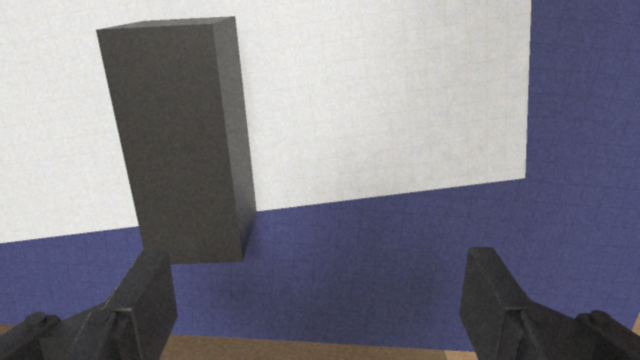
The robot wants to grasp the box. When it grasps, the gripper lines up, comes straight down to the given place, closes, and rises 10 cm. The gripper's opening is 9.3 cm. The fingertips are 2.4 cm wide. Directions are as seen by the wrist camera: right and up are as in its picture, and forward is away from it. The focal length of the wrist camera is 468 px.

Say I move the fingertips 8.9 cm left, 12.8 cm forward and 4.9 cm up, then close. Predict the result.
It's held firmly, and lifts cleanly.

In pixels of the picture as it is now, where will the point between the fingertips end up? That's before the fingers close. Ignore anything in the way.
(170, 153)

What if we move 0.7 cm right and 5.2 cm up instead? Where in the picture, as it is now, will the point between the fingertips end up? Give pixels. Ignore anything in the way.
(340, 120)

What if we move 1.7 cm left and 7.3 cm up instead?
(266, 57)
